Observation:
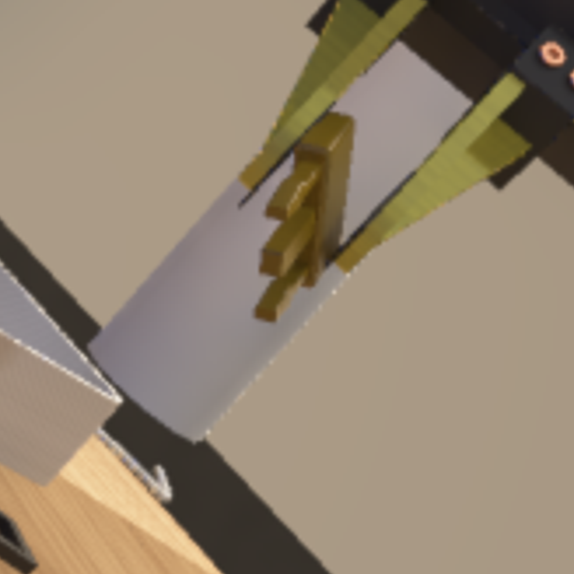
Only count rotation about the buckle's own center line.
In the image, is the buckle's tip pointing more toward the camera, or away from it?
toward

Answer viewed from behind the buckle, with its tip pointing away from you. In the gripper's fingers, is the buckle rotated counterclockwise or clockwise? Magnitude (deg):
31.7° clockwise

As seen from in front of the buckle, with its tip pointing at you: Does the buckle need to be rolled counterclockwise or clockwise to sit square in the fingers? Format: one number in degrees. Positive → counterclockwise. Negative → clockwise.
-31.7

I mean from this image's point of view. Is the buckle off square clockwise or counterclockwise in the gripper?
counterclockwise

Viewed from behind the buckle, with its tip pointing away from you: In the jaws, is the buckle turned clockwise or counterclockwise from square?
clockwise
